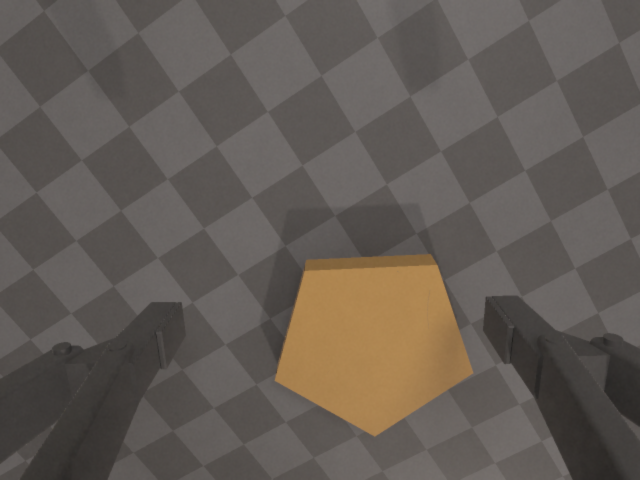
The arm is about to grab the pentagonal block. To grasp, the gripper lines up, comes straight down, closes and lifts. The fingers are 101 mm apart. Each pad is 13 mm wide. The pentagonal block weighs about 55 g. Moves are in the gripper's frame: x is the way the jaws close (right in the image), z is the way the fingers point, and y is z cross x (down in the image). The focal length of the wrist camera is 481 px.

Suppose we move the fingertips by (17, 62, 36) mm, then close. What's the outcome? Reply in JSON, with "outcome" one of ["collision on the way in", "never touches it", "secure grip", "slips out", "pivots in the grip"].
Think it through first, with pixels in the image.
Open fingertips: (261, 405) and (487, 402)
Their height above the table: 8 mm
Way in: clear.
The fingers overlap it by 5 mm from their tips.
They meet a corner or a slope.
That's too steep for friction to hold.
Answer: {"outcome": "slips out"}

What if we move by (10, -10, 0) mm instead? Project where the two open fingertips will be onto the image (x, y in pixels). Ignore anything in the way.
(210, 290) and (516, 284)

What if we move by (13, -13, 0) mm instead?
(219, 281) and (527, 275)

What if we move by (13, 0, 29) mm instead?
(238, 284) and (494, 279)

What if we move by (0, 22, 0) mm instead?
(191, 375) and (479, 371)

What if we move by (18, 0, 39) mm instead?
(254, 274) and (499, 269)

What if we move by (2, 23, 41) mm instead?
(222, 322) and (455, 318)

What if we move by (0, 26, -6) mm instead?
(187, 395) and (483, 391)
